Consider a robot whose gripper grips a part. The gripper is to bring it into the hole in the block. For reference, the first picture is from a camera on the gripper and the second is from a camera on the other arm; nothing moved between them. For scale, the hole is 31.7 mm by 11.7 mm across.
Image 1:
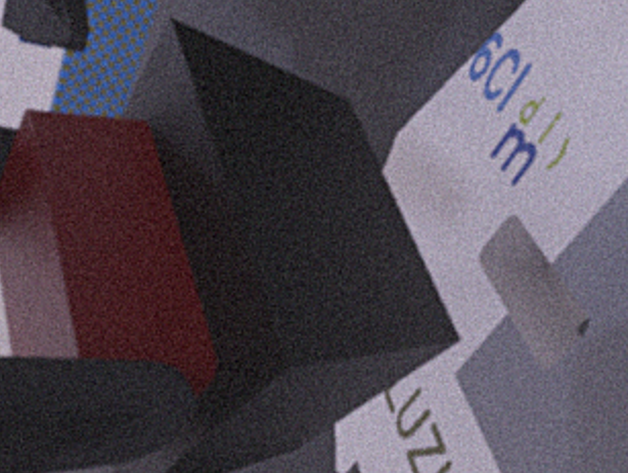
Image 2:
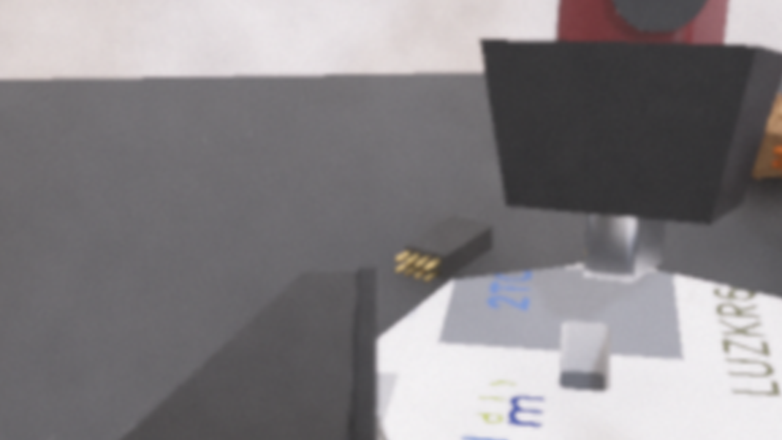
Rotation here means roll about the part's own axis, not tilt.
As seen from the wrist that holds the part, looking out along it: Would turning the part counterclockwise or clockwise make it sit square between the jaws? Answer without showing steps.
counterclockwise
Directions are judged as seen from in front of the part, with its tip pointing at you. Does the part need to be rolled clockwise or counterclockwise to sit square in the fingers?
clockwise
